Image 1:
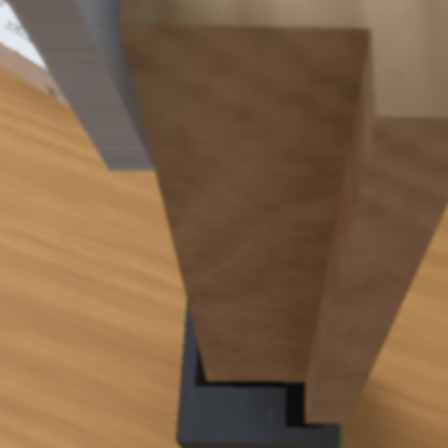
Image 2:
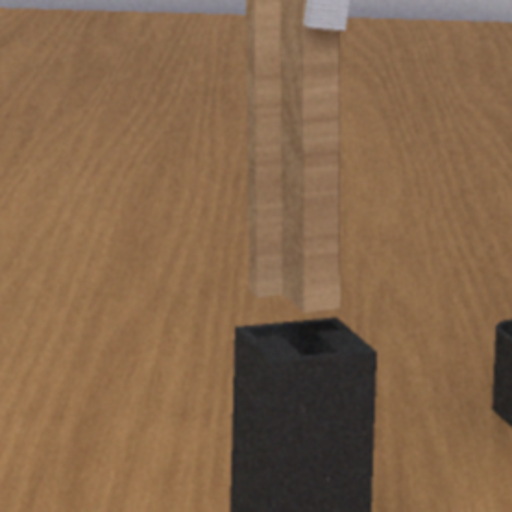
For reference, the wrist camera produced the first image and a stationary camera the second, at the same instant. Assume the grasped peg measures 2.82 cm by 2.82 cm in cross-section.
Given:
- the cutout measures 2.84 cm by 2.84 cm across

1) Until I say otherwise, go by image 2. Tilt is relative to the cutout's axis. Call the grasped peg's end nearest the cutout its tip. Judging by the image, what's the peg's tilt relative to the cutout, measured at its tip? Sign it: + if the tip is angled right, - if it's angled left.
2.0°
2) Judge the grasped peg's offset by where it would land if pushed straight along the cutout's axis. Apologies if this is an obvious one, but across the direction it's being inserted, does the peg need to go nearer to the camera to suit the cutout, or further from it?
nearer
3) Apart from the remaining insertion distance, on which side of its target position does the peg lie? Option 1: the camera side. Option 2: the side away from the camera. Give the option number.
2
